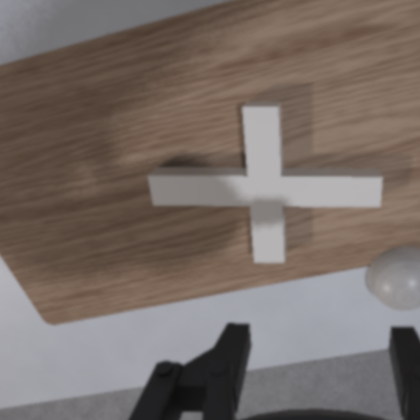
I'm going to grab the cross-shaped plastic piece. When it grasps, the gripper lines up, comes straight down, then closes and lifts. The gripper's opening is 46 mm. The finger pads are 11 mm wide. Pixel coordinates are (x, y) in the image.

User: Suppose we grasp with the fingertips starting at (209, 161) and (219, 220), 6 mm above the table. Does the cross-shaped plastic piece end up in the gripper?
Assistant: Yes
